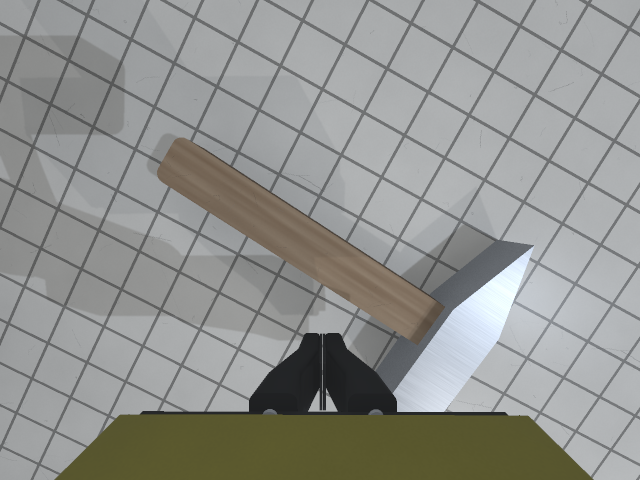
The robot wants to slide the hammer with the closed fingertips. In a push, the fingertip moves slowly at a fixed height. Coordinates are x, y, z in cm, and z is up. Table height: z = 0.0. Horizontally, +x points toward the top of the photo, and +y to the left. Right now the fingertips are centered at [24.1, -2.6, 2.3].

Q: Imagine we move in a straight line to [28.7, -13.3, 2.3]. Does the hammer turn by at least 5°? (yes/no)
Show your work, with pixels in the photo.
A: The push goes from [322, 352] to [529, 268].
In the photo, it goes mostly right.
The center of mass is at [430, 331]. Projected to the push's height, it's at [437, 338].
The push's line passes above the center of mass.
Pushing right, above the center of mass, turns it clockwise.
Answer: yes

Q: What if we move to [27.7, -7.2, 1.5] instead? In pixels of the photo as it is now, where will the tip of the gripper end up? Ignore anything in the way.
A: [406, 283]

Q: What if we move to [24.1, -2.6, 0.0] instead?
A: [322, 333]

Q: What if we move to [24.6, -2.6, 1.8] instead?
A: [322, 338]

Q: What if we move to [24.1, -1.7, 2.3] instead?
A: [305, 352]

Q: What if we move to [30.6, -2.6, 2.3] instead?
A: [322, 231]
